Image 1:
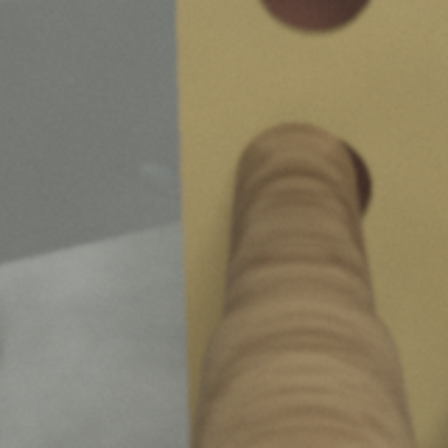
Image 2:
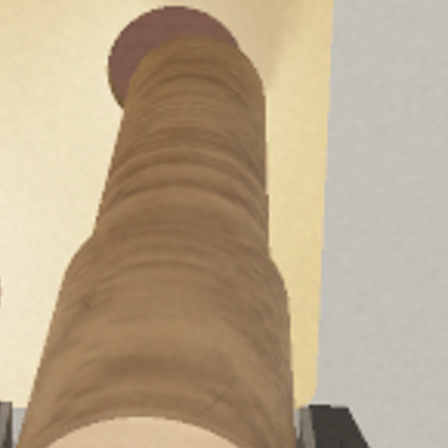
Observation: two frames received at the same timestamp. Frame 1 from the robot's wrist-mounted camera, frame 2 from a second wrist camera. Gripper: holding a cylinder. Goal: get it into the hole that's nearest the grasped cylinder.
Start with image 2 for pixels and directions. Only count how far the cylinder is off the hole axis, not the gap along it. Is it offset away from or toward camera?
Away
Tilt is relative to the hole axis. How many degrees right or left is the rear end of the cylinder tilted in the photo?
3° left.
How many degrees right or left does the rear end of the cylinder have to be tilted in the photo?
3° right.
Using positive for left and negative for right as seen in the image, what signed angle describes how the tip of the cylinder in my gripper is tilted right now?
-3°
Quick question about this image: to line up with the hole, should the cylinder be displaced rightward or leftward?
It should be displaced leftward.
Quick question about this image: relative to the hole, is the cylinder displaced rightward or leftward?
It's displaced rightward.
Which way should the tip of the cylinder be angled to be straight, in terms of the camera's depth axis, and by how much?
Toward the camera, 2°
